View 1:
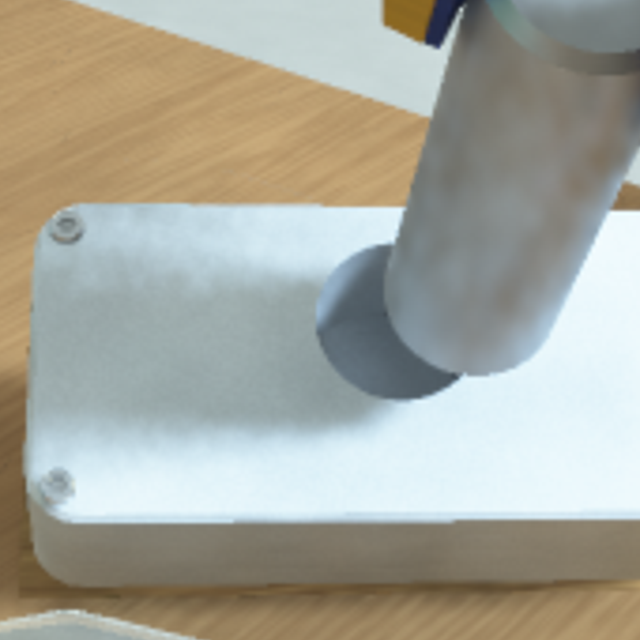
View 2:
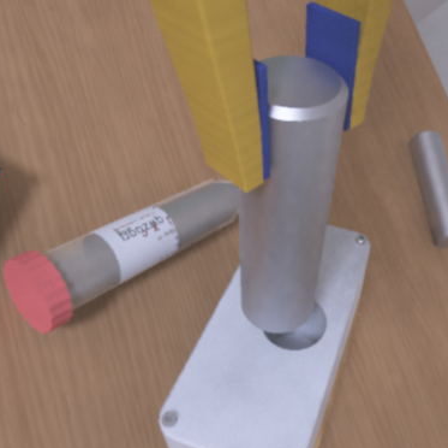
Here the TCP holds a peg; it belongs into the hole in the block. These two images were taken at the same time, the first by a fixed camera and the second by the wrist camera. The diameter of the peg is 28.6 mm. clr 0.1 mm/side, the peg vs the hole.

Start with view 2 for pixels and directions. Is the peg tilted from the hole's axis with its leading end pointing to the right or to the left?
left
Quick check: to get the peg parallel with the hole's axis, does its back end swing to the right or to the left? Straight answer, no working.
left
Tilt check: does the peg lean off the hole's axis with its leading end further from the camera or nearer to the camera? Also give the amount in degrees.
further, 1°
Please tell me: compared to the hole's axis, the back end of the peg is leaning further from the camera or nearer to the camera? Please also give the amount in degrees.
nearer, 1°
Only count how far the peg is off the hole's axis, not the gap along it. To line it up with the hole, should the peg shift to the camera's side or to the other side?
the other side
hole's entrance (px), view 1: (399, 320)
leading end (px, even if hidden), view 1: (469, 298)
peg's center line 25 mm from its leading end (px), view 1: (495, 231)
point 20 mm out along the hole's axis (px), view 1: (414, 276)
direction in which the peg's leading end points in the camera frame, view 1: [-0.16, 0.48, 0.86]
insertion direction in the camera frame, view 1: [-0.15, 0.45, 0.88]
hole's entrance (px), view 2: (293, 320)
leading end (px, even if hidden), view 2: (277, 303)
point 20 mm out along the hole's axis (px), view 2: (295, 293)
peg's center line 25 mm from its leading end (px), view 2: (280, 264)
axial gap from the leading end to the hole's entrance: 21.9 mm
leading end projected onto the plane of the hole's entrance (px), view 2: (276, 333)
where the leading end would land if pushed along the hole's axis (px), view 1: (450, 346)
